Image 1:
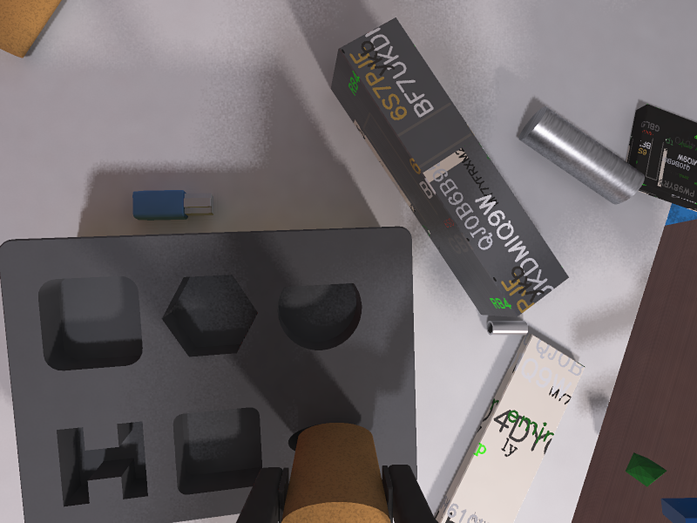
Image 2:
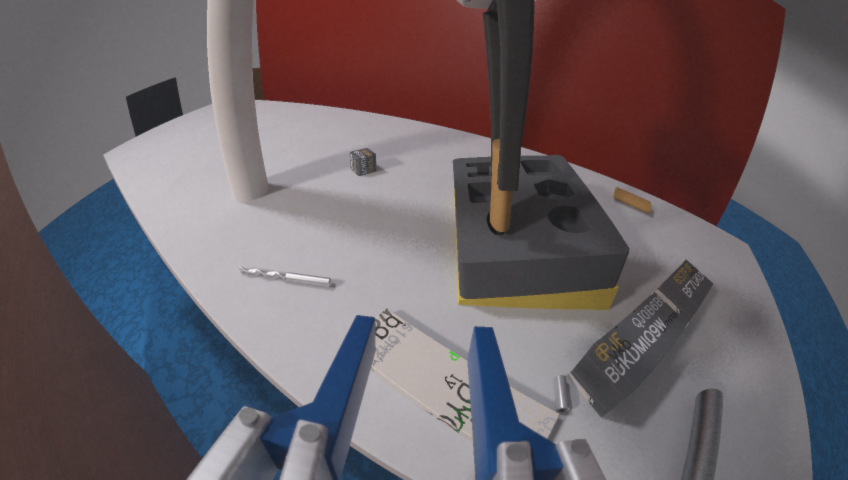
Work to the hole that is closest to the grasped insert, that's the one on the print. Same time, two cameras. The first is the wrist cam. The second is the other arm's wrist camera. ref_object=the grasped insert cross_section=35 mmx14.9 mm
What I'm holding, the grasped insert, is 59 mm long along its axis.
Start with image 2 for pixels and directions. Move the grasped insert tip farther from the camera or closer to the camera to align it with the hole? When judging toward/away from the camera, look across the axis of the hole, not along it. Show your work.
Image 2: tip at (499, 220), hole at (496, 221)
Image 1: tip at (335, 438), hole at (325, 438)
Let g be the gap along the axis, d the offset away from image 2's camera, and s the offset to the right in image 2
s ≈ 2.5 mm
In image 2 it looks 1.0 mm out along the axis: 0.82 g + 0.57 d = 1.0
In image 1 it looks 4.5 mm across the axis (right is positive): -0.96 d + 0.29 s = 4.5
Solving: g = 4.0 mm, d = -3.9 mm
Final answer: farther
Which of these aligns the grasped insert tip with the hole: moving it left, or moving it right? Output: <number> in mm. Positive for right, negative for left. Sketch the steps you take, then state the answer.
Tip at (499, 220), hole at (496, 221)
Gap along the axis ≈ 4.0 mm
Pushed straight in, it lands at (499, 225)
Its miss has a component of 3.2 px right
Scale that way ≈ 1.28 px/mm
Offset = 3.2 / 1.28 = 2.5 mm
Final answer: -2.5
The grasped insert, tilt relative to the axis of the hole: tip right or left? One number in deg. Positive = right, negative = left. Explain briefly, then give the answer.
Tip at (499, 220)
20 mm back along its center line: (501, 196)
If it were straight, that would be at (500, 198)
The difference has a component of 0.9 px right
At about 1.36 px/mm, that's 0.9 / 1.36 = 0.7 mm
Its back end leans asin(0.7 / 20) = 2° that way, so its tip points left
Final answer: -2
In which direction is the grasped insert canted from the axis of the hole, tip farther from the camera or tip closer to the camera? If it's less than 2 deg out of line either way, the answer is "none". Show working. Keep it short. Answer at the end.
If it were straight, the grasped insert would be seen about 55° from end-on
It's seen about 63° from end-on
Its back end leans 63 - 55 = 8° farther from the camera, so its tip points closer to the camera
Final answer: closer
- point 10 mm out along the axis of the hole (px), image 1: (327, 450)
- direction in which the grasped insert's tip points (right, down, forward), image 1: [-0.03, -0.02, 1.00]
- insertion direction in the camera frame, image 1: [-0.15, -0.07, 0.99]
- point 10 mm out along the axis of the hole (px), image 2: (496, 211)
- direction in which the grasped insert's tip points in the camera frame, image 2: [0.06, 0.84, 0.54]
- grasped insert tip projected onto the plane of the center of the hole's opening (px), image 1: (334, 434)
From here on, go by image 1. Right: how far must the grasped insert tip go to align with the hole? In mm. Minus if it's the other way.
-4.5
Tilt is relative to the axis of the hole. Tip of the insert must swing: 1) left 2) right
1
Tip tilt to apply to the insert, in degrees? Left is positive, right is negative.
+6°
